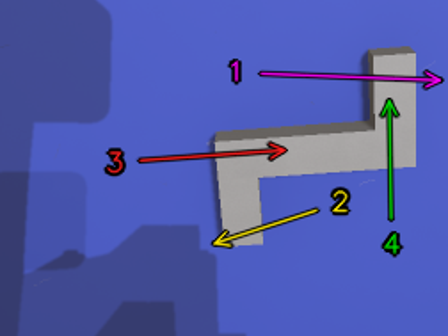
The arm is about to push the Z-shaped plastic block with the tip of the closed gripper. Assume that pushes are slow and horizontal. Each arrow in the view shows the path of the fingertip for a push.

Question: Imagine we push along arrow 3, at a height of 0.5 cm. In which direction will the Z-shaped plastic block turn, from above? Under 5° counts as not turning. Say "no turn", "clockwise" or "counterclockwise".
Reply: no turn
